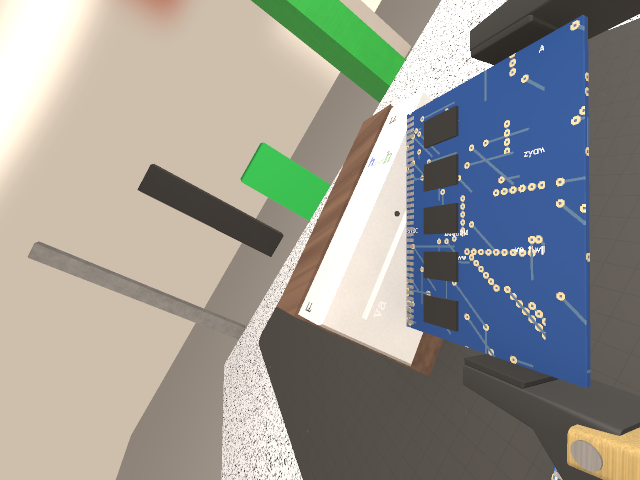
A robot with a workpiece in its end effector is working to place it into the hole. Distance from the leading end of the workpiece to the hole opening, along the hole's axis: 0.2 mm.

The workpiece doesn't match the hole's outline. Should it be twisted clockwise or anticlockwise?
clockwise
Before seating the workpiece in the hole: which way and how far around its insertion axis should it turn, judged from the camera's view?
clockwise 26°
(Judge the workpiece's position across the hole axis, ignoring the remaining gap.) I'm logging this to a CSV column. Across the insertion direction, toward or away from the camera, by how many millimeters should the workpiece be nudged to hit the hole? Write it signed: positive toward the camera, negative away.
1
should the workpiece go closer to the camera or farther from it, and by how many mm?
closer to the camera, 1 mm
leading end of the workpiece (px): (408, 220)
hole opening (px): (404, 219)
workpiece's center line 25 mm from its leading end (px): (465, 213)
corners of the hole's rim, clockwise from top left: (438, 131), (442, 135), (367, 316), (362, 314)
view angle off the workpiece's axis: 39°
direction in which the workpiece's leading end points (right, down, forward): [-0.40, 0.01, 0.92]
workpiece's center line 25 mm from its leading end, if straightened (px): (465, 213)
